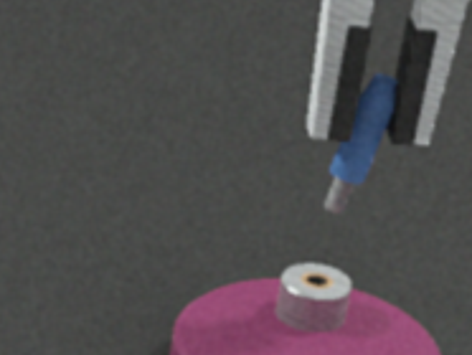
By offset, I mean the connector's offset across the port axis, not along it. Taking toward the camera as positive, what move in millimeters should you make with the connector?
3.6 mm
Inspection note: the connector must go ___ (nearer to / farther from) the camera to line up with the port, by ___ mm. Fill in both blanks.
Nearer to, 3.6 mm
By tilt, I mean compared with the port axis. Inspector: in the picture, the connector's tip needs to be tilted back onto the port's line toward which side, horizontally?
Right
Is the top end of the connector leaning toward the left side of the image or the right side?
Right side
